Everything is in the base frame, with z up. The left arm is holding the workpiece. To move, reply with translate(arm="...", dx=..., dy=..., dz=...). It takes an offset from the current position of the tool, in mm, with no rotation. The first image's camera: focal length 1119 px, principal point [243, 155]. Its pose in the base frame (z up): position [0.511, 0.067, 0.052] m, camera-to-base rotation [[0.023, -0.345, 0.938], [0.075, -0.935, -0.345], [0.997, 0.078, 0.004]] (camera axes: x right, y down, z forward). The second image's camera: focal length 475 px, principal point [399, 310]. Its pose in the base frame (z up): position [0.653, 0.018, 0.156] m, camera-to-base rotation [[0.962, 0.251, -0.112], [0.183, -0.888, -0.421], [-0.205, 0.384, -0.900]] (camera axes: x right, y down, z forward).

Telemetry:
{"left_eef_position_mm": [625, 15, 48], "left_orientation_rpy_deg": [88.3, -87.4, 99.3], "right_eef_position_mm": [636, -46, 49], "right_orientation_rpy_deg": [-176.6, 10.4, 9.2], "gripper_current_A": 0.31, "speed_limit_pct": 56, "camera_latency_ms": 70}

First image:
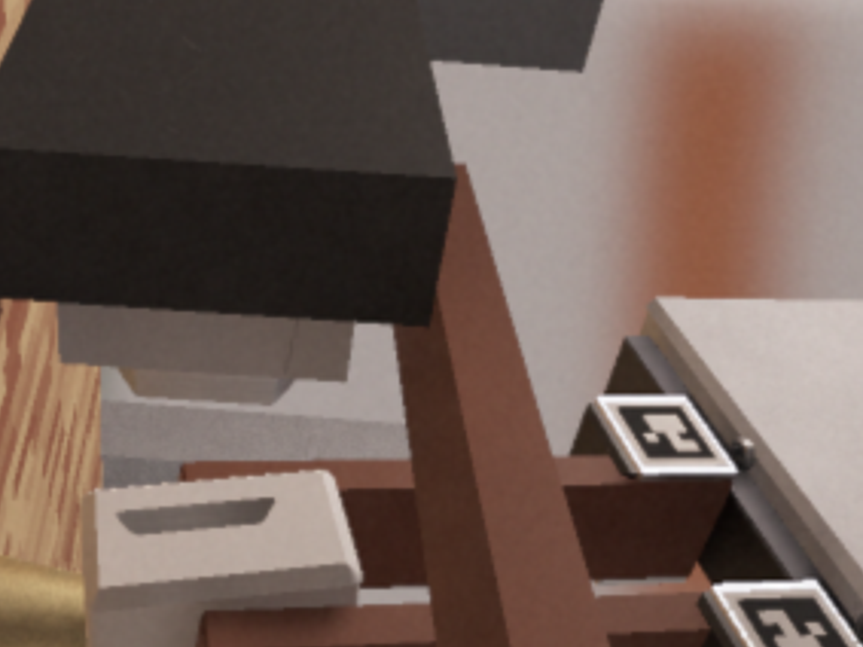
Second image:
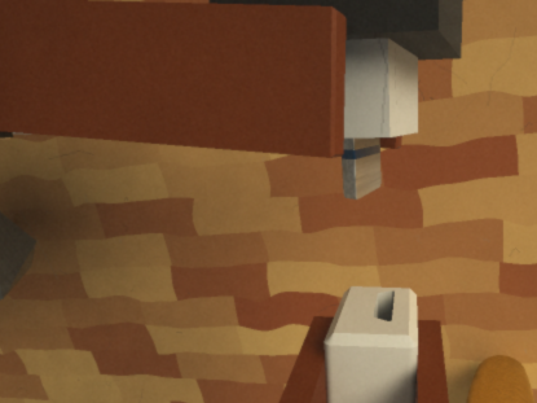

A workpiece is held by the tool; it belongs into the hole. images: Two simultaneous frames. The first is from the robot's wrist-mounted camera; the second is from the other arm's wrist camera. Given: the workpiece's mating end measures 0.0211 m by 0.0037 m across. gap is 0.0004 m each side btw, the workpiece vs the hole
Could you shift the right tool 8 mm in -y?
translate(arm="right", dx=0, dy=-8, dz=0)
